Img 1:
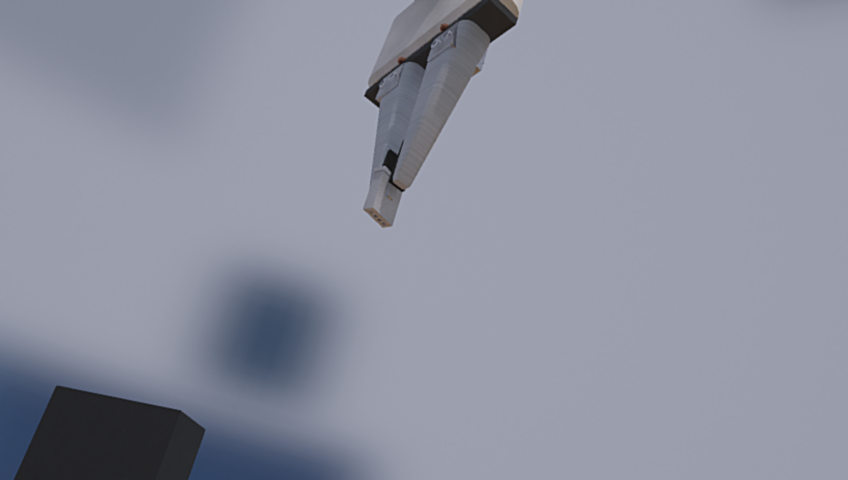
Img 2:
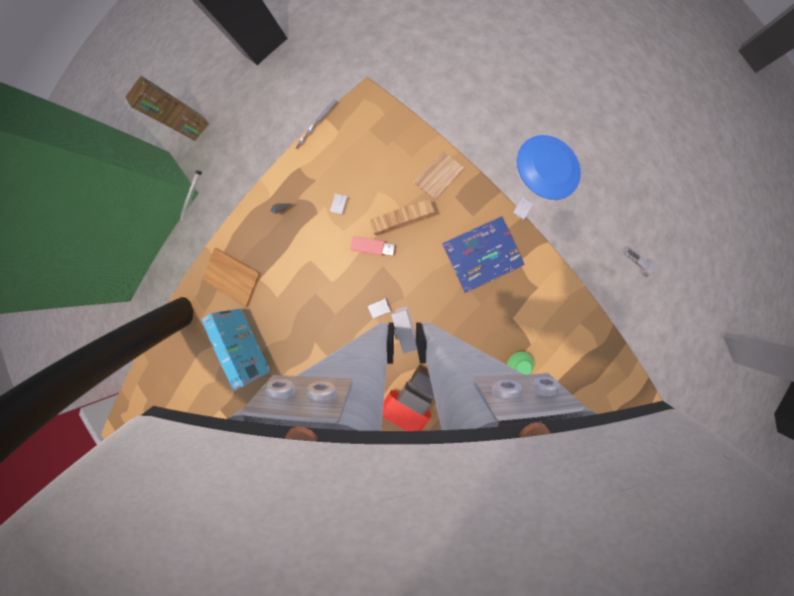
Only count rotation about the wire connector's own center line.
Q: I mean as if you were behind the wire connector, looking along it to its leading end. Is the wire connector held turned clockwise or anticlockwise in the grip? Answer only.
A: anticlockwise

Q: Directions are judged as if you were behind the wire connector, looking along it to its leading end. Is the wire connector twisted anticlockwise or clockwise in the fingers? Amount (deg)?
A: anticlockwise, 17 deg

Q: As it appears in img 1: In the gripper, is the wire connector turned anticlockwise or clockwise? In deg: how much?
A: clockwise, 17 deg
